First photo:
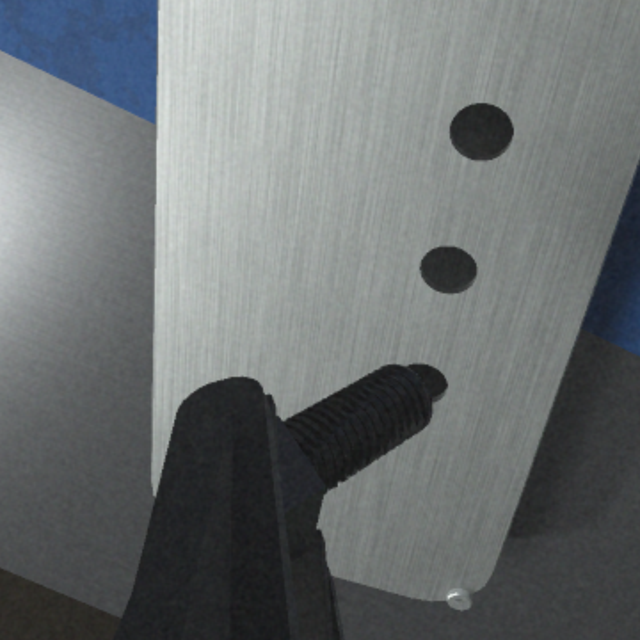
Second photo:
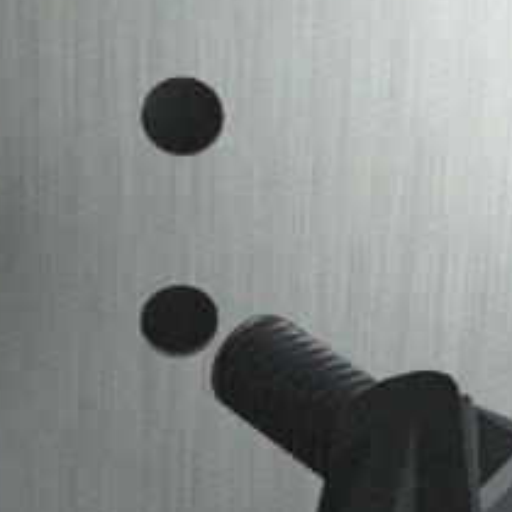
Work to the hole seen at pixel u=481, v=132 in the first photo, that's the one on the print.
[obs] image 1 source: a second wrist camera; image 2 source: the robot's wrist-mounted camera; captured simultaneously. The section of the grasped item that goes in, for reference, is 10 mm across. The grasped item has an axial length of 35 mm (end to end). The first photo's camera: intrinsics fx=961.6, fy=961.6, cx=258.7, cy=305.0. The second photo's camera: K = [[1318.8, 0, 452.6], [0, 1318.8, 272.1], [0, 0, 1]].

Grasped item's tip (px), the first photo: (403, 397)
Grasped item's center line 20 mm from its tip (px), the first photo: (302, 458)
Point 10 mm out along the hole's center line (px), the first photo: (475, 160)
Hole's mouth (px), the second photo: (179, 321)
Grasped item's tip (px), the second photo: (252, 360)
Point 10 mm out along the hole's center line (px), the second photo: (186, 348)
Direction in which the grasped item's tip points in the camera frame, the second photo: [-0.69, -0.38, 0.62]
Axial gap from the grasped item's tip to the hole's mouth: 51.4 mm
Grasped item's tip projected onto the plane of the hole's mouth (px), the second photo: (200, 213)
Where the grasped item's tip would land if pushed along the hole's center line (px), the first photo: (448, 207)
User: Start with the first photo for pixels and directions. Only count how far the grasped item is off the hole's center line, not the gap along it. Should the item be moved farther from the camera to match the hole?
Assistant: No
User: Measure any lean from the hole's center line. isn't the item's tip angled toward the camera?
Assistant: no
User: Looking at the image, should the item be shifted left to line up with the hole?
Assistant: No
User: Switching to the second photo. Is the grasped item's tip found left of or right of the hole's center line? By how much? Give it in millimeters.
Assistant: Right, 6.4 mm
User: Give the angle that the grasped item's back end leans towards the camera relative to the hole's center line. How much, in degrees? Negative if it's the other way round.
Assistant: -16
